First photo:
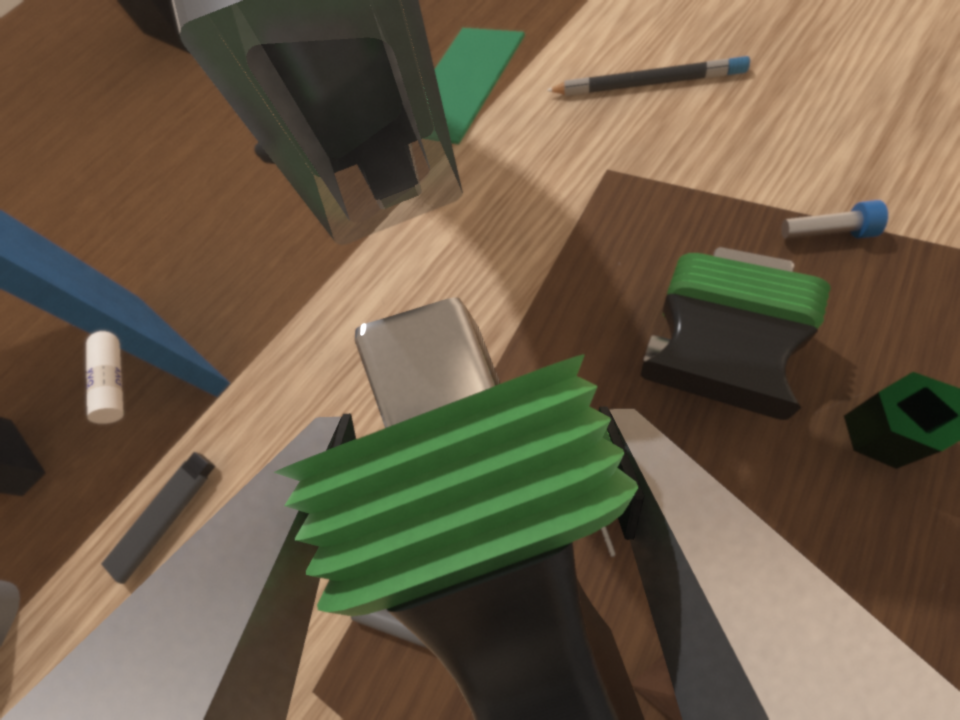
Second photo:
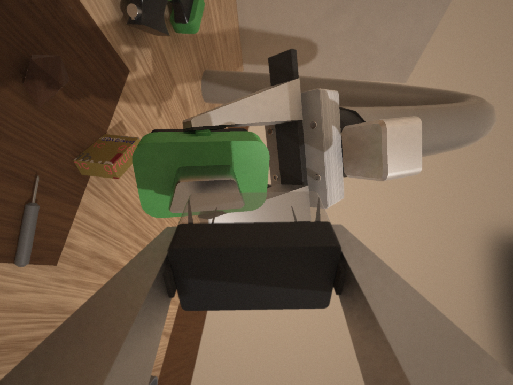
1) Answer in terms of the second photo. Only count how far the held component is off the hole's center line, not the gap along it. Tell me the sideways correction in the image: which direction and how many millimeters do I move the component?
Right, 18.1 mm

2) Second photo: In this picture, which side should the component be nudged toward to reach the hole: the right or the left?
It should be nudged toward the right.

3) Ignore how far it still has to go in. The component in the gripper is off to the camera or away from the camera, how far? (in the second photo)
Away from the camera, 5.4 mm.

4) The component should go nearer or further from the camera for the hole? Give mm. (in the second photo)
Nearer, 5.4 mm.

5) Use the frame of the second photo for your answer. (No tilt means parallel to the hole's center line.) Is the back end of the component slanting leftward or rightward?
It slants leftward.

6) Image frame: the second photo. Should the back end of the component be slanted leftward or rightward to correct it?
It should be slanted rightward.

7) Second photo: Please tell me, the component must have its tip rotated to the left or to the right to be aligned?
To the left.

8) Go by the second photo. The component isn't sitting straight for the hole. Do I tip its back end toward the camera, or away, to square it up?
Toward

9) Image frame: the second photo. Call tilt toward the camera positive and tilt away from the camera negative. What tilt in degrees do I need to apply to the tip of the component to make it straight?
-3°
